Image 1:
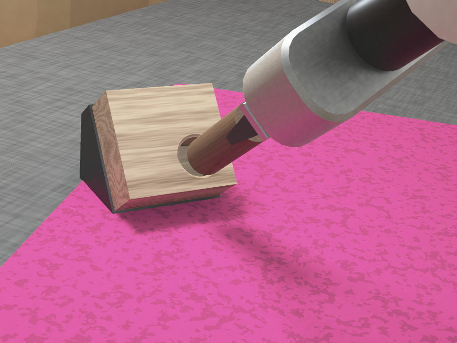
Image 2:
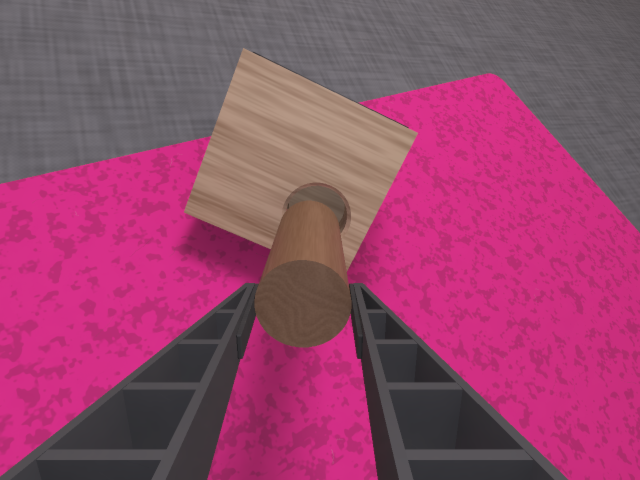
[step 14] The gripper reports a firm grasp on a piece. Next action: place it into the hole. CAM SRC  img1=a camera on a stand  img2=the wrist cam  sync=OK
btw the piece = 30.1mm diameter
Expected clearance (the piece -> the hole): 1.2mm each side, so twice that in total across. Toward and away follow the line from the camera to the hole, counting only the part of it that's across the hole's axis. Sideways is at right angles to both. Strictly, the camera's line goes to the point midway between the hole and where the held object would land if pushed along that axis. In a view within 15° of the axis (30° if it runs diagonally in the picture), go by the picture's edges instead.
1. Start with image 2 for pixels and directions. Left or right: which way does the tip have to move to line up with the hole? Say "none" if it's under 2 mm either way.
Right

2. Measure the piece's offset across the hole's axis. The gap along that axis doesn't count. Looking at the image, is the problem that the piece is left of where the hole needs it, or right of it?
It's left of it.
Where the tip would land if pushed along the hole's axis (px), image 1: [197, 161]

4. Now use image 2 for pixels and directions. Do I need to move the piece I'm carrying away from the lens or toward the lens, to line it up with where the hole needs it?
I need to move it toward the lens.

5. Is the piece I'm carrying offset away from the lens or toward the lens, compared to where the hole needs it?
It's offset away from the lens.
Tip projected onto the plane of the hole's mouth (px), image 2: [310, 223]
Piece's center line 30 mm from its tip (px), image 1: [222, 144]
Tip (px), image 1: [205, 156]

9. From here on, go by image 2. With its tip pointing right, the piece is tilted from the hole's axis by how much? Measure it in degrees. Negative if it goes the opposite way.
0
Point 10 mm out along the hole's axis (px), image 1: [204, 152]
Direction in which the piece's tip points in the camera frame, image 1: [-0.44, 0.28, 0.85]
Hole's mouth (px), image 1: [198, 155]
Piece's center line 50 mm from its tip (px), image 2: [306, 267]
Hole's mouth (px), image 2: [316, 217]
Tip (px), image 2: [309, 230]
